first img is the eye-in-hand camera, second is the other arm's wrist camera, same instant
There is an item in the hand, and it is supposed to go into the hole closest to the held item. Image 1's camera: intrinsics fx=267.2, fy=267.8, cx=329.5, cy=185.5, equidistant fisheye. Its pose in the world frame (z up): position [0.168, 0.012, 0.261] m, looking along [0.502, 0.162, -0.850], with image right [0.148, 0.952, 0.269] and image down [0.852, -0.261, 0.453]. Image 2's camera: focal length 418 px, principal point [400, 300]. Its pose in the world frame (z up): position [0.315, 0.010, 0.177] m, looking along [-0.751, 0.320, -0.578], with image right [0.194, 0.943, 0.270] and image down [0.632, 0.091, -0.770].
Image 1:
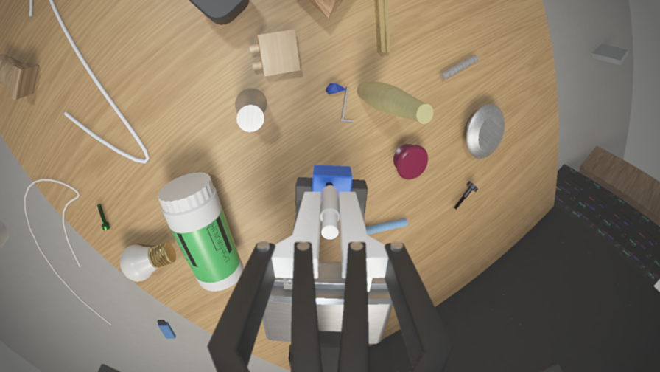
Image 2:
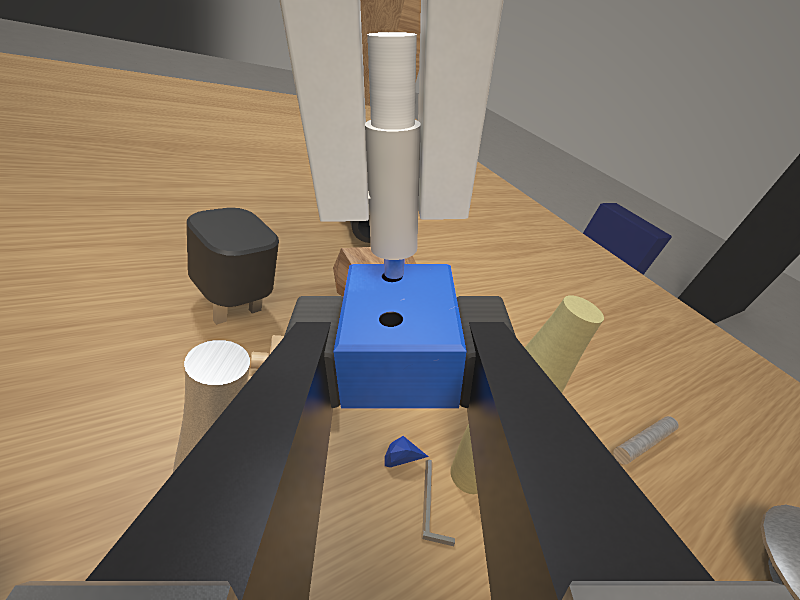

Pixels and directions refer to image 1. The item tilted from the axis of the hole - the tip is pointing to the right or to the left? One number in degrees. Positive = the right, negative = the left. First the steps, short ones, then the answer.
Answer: Tip at [330, 188]
30 mm back along its center line: [330, 217]
If it were straight, that would be at [330, 217]
The difference has a component of 0.0 px to the left
At about 2.09 px/mm, that's 0.0 / 2.09 = 0.0 mm
Its rear end leans asin(0.0 / 30) = 0° that way
So: 0
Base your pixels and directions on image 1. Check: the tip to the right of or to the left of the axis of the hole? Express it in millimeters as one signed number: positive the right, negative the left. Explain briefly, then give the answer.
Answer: Tip at [330, 188], hole at [329, 185]
Gap along the axis ≈ 1.4 mm
Pushed straight in, it lands at [330, 187]
Its miss has a component of 0.7 px to the right
Scale that way ≈ 1.72 px/mm
Offset = 0.7 / 1.72 = 0.4 mm
So: 0.4
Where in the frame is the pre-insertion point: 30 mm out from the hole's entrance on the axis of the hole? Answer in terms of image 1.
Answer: [329, 213]
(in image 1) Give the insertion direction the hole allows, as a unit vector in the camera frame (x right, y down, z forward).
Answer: [0.00, -0.45, 0.89]
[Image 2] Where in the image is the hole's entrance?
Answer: [392, 276]
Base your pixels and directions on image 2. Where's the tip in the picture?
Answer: [394, 273]
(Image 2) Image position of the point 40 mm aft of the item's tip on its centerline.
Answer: [392, 53]
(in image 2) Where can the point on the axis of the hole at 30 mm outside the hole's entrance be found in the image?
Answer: [390, 129]
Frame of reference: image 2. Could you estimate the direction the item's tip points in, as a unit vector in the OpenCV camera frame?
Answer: [0.00, 0.80, 0.60]
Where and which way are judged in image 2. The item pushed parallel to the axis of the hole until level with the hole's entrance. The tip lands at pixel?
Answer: [394, 279]
